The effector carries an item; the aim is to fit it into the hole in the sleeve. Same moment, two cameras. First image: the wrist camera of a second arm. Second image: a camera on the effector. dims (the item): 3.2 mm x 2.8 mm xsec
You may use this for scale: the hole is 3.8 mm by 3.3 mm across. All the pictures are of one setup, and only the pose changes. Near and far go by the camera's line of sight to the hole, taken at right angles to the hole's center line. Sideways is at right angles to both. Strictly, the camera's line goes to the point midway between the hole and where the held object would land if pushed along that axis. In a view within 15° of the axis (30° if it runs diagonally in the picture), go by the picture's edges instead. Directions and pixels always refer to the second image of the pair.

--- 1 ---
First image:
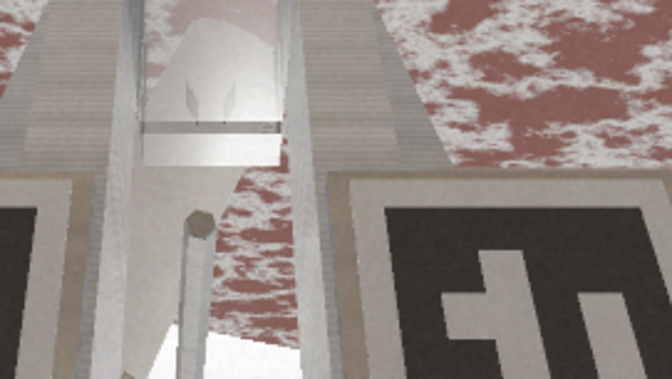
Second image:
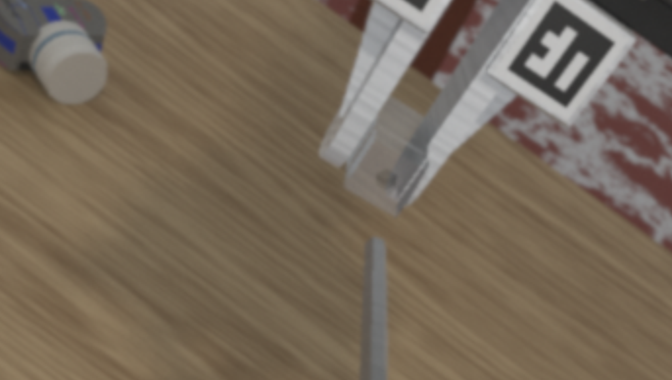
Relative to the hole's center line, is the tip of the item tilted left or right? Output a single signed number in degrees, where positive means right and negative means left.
-1.1
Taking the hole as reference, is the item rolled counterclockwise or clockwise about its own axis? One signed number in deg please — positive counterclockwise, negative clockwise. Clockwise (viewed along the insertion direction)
+13.2
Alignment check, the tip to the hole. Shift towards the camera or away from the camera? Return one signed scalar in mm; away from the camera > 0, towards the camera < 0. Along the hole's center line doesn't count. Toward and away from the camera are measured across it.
0.0
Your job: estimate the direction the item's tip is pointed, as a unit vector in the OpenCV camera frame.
[0.03, -0.52, 0.85]

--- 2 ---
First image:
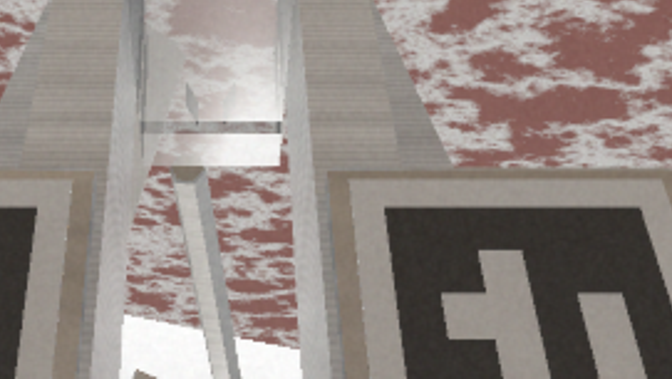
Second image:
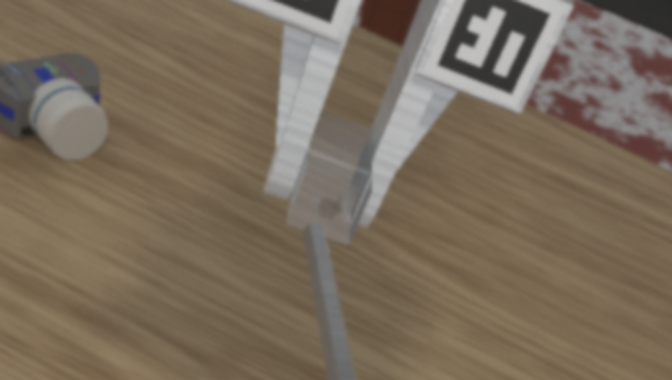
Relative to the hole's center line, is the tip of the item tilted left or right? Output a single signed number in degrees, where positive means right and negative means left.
-7.4
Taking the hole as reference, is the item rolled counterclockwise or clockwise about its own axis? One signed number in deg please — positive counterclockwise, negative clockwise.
+9.9
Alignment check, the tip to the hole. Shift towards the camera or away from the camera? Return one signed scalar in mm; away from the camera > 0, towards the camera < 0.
+1.0
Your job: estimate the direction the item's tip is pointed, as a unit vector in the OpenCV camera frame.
[-0.11, -0.56, 0.82]

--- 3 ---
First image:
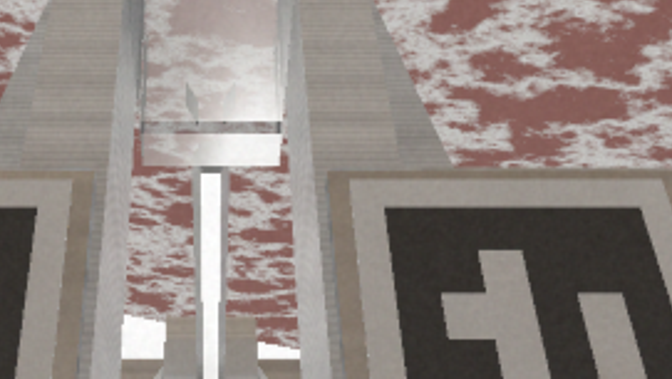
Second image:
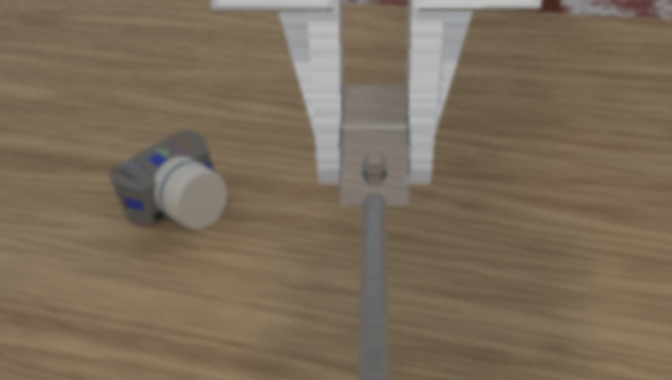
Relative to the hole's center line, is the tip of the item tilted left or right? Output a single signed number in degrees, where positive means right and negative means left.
0.0
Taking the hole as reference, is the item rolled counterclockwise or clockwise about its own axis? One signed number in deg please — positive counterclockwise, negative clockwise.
0.0
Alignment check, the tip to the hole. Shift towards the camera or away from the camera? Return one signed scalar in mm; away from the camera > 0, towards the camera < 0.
0.0
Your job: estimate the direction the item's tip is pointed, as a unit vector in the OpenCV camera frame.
[0.03, -0.63, 0.77]

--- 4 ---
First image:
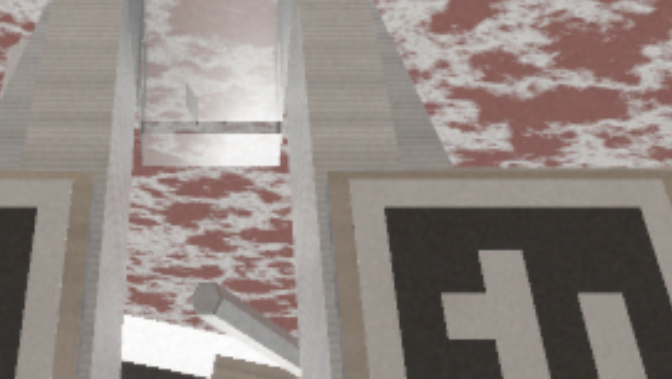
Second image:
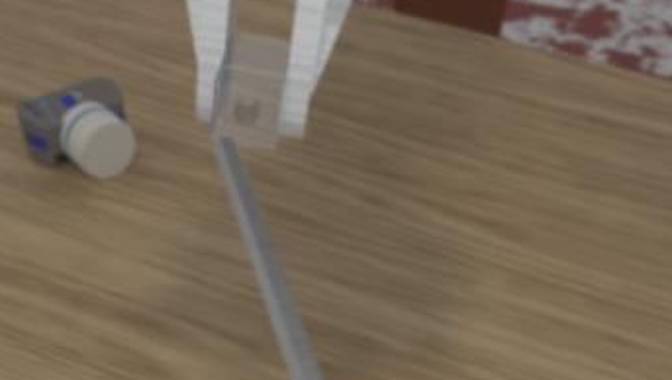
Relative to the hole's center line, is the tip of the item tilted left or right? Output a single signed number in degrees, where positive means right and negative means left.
-21.3
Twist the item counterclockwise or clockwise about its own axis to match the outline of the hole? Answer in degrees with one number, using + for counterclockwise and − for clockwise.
-4.2
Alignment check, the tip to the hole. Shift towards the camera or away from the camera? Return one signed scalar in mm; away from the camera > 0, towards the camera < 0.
+5.5
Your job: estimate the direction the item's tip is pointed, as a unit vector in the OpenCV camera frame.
[-0.29, -0.74, 0.60]
